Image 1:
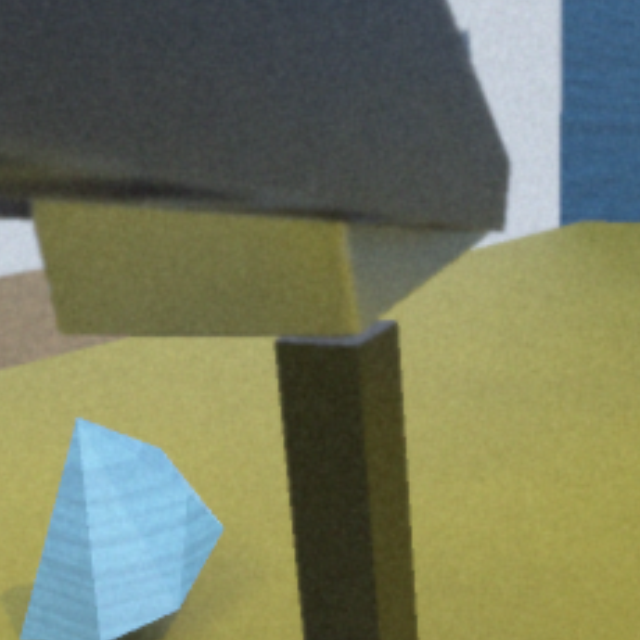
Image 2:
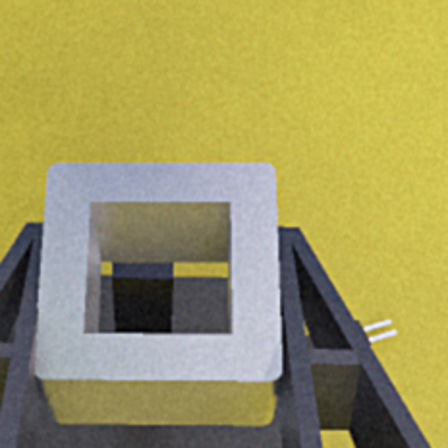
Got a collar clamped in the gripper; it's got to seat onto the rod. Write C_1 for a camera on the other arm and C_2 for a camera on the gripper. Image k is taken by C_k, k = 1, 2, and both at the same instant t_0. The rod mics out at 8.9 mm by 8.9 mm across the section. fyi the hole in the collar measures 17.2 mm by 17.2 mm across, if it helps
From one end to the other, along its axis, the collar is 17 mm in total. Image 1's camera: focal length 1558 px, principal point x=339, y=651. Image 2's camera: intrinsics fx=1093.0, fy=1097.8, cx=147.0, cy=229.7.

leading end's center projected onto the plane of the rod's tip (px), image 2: x=162, y=347
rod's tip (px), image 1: x=336, y=330
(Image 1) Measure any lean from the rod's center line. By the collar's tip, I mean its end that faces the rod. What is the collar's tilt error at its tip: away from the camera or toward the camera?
The tip is off by 2° away from the camera.
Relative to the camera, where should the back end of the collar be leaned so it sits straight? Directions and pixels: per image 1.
Away from the camera
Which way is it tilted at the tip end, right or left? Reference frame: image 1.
right
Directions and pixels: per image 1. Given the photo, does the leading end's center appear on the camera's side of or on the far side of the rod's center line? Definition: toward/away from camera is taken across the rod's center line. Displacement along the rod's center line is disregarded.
camera's side
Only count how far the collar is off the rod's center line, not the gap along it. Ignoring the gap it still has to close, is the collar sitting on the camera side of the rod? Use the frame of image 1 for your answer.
Yes
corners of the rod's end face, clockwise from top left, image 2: x=114, y=223, x=174, y=225, x=173, y=278, x=111, y=277
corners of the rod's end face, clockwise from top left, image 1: x=273, y=340, x=317, y=317, x=398, y=320, x=357, y=345
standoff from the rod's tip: 8.2 mm
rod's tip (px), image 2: x=143, y=250
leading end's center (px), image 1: x=280, y=283
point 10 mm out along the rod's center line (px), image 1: x=328, y=225
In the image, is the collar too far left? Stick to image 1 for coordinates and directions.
Yes
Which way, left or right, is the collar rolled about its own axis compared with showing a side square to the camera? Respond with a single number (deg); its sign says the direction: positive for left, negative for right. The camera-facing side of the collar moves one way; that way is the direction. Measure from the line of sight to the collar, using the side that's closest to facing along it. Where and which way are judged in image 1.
31
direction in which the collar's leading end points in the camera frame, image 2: [0.04, 0.45, 0.89]
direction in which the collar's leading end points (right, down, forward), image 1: [0.14, 0.87, 0.47]
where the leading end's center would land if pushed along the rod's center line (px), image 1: x=289, y=377
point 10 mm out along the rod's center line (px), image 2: x=143, y=214
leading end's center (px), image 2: x=163, y=321
